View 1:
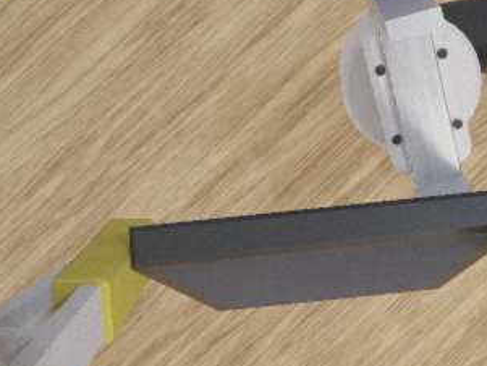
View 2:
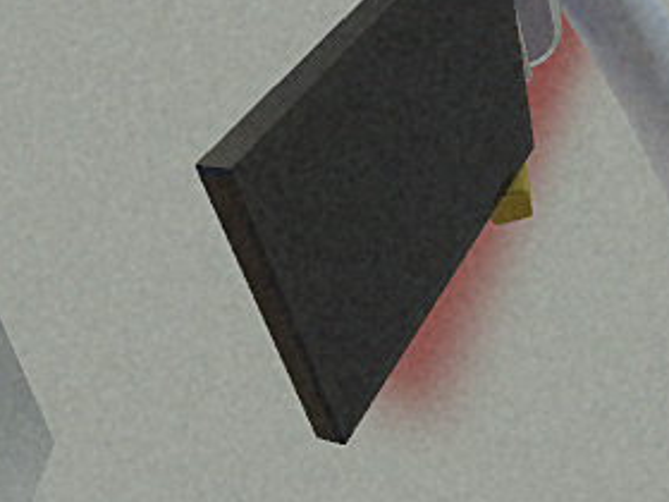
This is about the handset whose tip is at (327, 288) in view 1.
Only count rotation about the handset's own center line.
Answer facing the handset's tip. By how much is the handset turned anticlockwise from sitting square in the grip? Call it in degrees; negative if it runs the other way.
-6

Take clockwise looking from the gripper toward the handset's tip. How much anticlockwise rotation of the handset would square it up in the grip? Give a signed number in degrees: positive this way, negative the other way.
-6

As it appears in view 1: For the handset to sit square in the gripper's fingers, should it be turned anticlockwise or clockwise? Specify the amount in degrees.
6° clockwise

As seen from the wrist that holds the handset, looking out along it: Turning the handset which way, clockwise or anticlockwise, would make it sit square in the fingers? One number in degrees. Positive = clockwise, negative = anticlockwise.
6

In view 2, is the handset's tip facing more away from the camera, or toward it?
Toward
